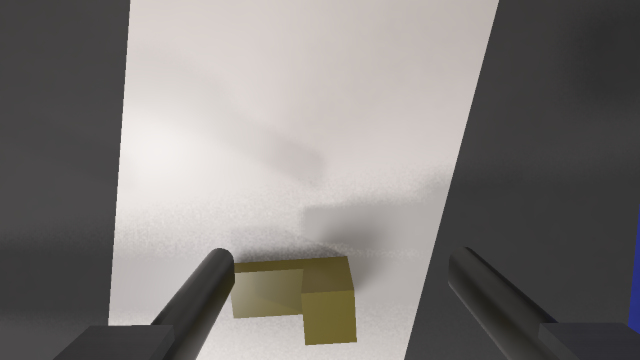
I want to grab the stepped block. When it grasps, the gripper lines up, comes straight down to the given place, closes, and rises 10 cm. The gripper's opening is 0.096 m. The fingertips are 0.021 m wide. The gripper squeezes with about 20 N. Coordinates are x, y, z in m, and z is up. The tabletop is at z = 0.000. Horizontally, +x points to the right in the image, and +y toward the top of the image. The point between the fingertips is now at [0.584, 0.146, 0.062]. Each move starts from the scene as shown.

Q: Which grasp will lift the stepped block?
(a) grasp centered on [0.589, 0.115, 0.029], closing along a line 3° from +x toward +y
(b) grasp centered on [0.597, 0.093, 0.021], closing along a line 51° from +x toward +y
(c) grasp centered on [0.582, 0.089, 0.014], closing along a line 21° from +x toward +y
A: (a)

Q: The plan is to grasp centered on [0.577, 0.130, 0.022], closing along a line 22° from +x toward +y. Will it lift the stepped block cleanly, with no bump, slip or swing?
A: No

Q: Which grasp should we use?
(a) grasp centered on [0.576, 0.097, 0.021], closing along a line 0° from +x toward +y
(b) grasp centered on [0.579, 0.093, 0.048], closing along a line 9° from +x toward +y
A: (a)

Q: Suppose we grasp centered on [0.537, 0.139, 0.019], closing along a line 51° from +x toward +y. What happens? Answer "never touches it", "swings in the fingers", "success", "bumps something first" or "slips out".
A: never touches it

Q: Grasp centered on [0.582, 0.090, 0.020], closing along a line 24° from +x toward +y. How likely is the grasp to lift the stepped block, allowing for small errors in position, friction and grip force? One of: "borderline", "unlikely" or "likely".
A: borderline

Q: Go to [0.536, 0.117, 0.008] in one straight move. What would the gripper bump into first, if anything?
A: The stepped block

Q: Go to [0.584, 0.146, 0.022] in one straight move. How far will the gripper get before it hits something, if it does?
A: All the way
